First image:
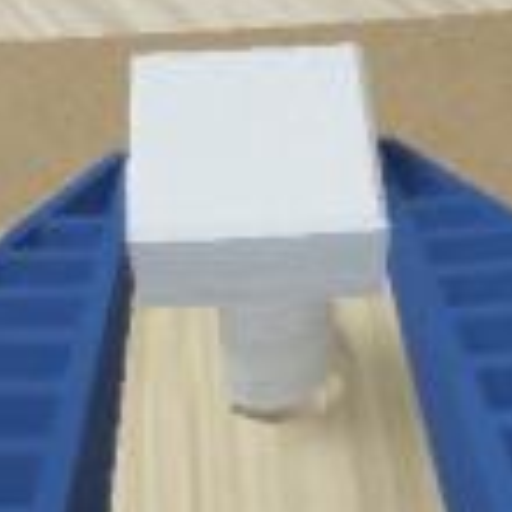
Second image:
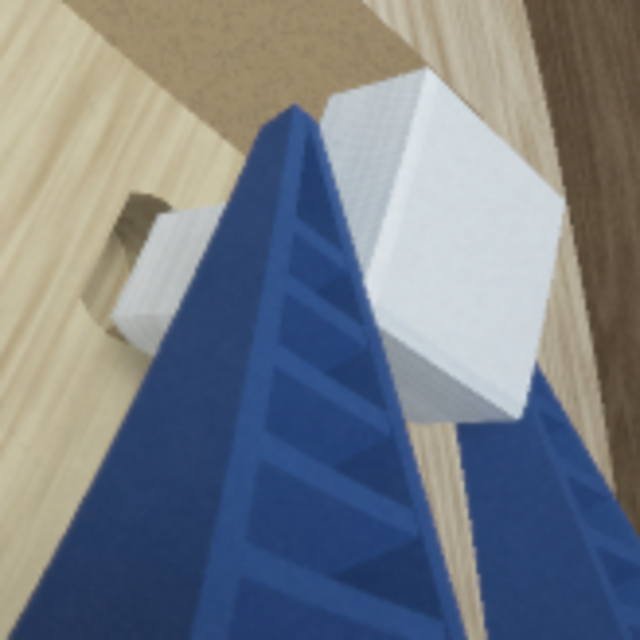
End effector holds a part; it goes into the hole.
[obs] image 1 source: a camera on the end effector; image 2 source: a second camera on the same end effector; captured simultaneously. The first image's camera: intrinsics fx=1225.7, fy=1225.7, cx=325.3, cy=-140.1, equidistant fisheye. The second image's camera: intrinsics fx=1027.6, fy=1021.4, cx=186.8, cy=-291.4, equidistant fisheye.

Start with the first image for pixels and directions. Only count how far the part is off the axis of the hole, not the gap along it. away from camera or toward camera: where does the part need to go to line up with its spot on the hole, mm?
away from camera, 3.8 mm
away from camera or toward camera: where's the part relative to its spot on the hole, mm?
toward camera, 3.8 mm
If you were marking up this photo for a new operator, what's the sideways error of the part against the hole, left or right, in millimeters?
Left, 1.3 mm
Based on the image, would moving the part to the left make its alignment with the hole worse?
Yes
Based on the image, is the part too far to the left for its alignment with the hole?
Yes
